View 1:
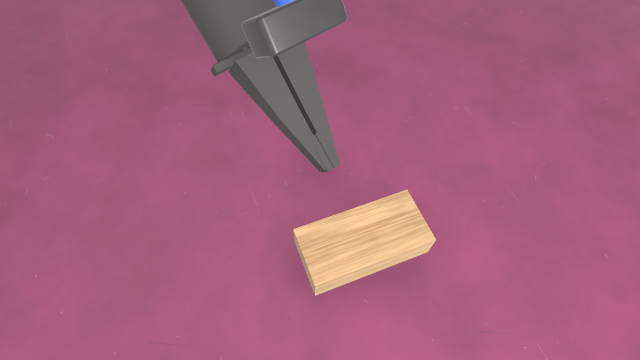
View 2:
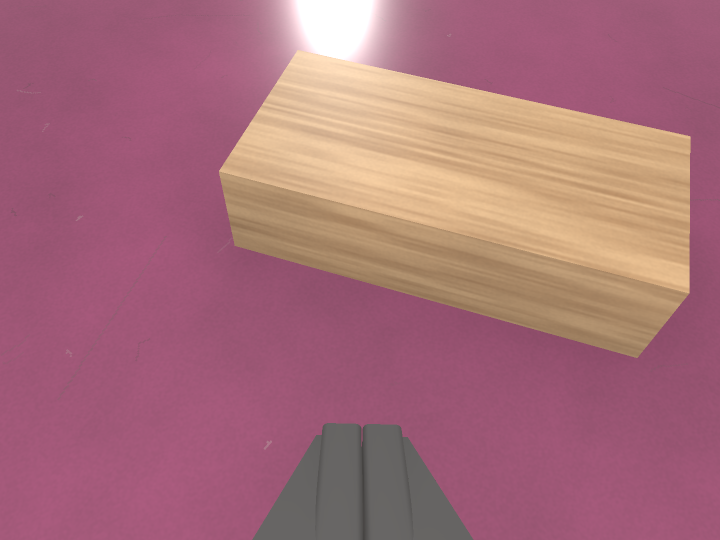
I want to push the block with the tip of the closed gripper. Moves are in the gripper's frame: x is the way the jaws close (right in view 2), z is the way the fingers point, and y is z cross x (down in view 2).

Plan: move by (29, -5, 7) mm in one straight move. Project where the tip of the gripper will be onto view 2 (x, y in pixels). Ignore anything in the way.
(528, 419)

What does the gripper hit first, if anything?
Nothing

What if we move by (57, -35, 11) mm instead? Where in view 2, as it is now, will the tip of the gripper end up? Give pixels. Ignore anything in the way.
(703, 251)
